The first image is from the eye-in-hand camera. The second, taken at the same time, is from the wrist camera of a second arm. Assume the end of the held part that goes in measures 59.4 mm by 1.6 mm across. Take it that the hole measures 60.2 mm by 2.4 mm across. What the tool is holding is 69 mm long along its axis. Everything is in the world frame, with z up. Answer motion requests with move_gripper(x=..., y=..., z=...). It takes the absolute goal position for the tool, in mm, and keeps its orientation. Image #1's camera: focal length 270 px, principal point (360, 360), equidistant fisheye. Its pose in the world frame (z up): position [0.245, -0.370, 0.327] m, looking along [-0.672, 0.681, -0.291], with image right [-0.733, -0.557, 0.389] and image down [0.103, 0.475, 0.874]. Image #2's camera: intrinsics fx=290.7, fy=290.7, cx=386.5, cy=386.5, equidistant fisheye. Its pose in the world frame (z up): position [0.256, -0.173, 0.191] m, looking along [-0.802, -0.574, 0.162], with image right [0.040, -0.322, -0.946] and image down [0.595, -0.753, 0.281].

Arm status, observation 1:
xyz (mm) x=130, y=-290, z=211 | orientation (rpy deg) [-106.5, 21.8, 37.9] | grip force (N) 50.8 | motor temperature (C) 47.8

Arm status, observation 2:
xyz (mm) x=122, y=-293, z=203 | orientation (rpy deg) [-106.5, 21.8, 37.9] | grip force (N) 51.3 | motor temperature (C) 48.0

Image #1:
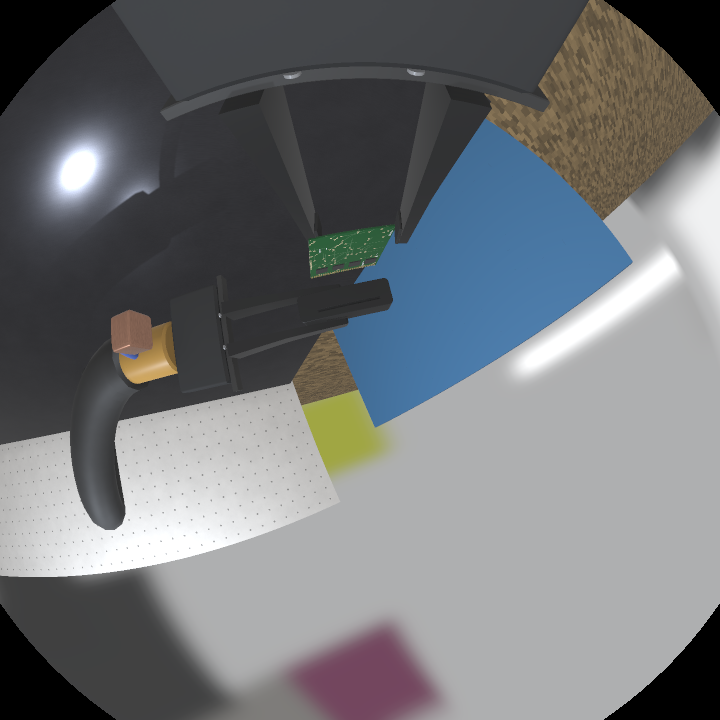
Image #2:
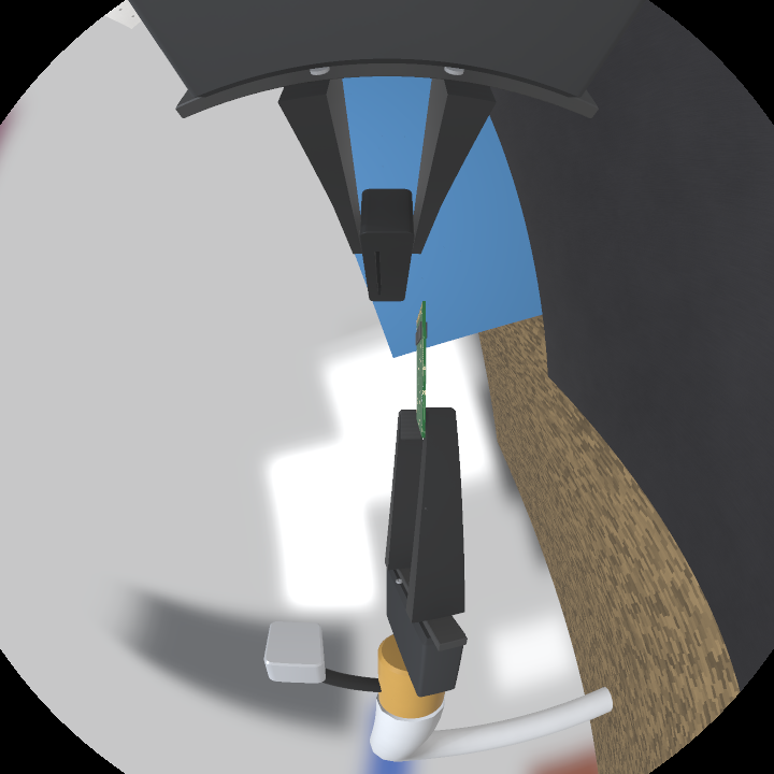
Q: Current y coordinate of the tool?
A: -293 mm
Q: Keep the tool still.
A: move_gripper(x=122, y=-293, z=203)
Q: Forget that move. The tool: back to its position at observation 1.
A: move_gripper(x=130, y=-290, z=211)
